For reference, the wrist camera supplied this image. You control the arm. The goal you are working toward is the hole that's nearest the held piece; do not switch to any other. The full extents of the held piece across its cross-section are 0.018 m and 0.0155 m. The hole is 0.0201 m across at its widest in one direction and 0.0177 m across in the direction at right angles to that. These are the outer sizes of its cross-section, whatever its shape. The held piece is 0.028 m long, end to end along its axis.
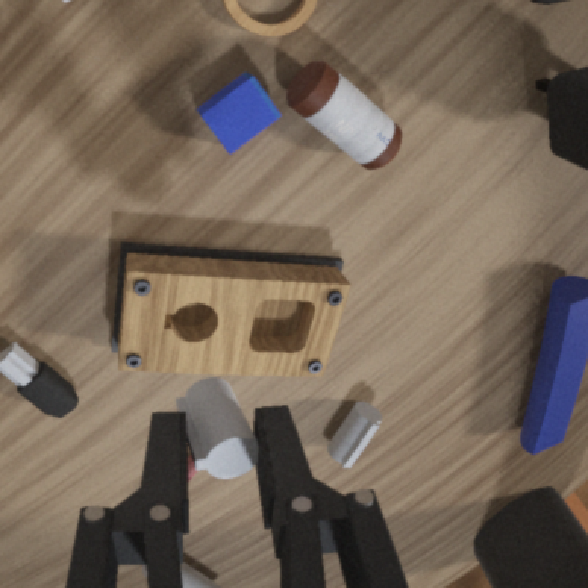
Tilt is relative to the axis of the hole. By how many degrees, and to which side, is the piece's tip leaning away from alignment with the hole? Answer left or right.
6 degrees, left
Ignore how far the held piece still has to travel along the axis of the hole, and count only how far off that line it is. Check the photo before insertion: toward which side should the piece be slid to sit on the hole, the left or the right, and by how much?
The right, 1 mm
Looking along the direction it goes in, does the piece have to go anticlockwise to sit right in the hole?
No
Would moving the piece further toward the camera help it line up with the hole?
Yes
